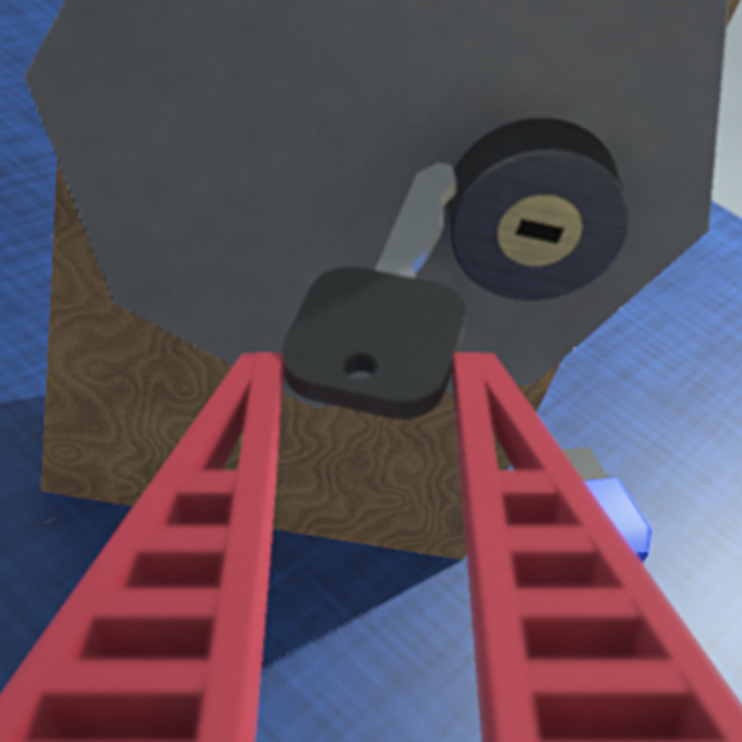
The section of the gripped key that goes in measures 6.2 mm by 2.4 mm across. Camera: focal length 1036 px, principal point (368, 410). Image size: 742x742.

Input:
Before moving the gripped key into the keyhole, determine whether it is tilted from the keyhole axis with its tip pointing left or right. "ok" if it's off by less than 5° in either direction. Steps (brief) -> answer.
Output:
Tip at (444, 170)
30 mm back along its center line: (382, 322)
If it were straight, that would be at (456, 302)
The difference has a component of 78.4 px left
At about 8.38 px/mm, that's 78.4 / 8.38 = 9.4 mm
Its rear end leans asin(9.4 / 30) = 18° that way, so its tip points right
=> Right

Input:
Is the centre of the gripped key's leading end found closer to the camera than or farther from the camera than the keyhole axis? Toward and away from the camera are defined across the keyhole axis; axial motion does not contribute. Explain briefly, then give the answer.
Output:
Tip at (444, 170), keyhole at (539, 231)
Gap along the axis ≈ 2.0 mm
Pushed straight in, it lands at (443, 163)
Its miss has a component of 83.9 px closer to the camera
Scale that way ≈ 6.0 px/mm
Offset = 83.9 / 6.0 = 14.0 mm
=> Closer

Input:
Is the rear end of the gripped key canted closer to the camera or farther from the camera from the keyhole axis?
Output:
Farther

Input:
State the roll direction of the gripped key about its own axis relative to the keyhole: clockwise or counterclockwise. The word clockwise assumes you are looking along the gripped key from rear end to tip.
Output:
Counterclockwise

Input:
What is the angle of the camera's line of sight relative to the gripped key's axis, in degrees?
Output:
40°

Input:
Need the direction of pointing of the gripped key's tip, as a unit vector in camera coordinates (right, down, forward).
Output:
[0.29, -0.75, 0.60]

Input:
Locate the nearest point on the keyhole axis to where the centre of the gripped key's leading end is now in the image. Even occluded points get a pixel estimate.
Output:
(541, 238)
